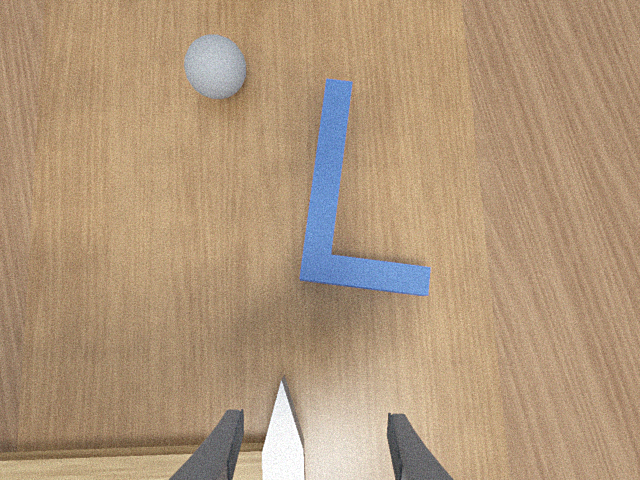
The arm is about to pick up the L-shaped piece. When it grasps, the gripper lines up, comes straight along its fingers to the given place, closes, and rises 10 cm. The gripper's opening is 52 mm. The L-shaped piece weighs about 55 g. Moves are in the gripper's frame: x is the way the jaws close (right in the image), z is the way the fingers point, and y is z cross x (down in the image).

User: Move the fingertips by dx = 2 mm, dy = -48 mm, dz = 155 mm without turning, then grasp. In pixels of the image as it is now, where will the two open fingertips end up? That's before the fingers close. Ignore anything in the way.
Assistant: [285, 205] and [362, 207]

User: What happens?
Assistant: It's held firmly, and lifts cleanly.
